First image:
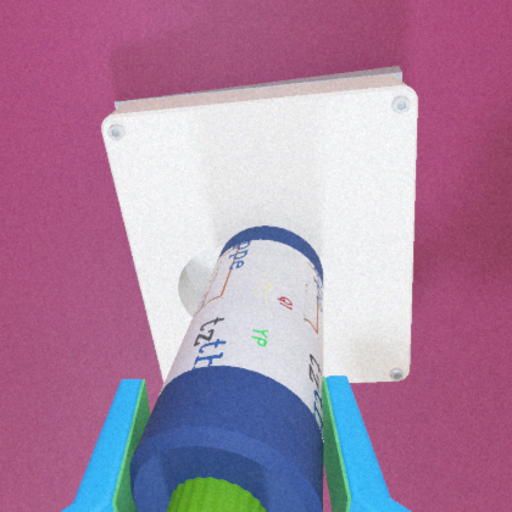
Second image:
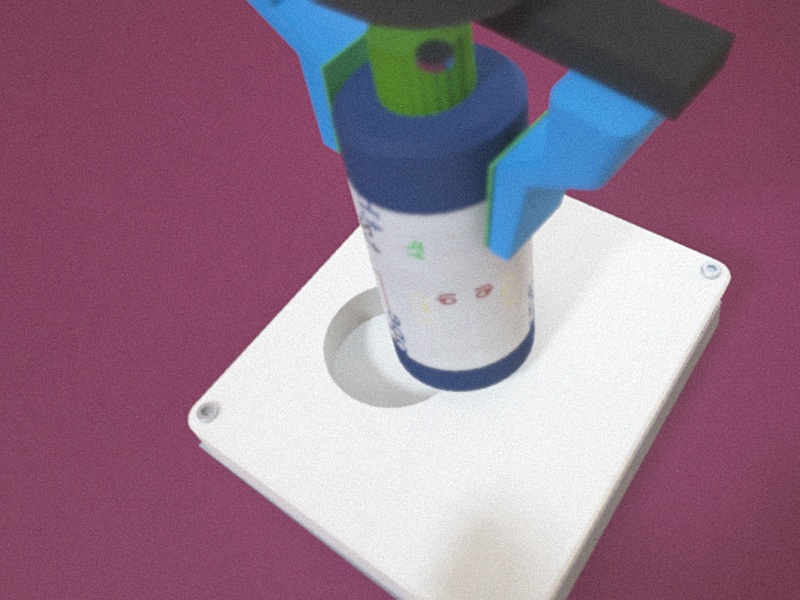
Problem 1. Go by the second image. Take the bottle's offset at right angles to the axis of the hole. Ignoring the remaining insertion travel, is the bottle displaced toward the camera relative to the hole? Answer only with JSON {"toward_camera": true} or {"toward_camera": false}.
{"toward_camera": true}

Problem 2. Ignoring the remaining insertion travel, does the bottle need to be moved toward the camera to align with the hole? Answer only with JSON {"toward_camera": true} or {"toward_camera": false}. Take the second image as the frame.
{"toward_camera": false}

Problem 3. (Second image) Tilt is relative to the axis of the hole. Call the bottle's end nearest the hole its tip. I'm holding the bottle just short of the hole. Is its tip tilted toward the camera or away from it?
Toward the camera.

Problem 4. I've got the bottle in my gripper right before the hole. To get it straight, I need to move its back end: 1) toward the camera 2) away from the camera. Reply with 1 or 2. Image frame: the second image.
1

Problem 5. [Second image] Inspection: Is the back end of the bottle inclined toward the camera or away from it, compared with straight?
The back end is inclined 7° away from the camera.

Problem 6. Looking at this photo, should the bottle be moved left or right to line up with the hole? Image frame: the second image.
It should be moved left.

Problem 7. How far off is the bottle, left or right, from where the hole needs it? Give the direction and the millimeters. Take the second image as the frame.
18.6 mm right

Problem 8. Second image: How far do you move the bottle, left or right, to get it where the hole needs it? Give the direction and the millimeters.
18.6 mm left

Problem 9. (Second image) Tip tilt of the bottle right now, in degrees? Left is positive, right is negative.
-3°

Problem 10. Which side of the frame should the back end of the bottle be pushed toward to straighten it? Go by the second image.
Right
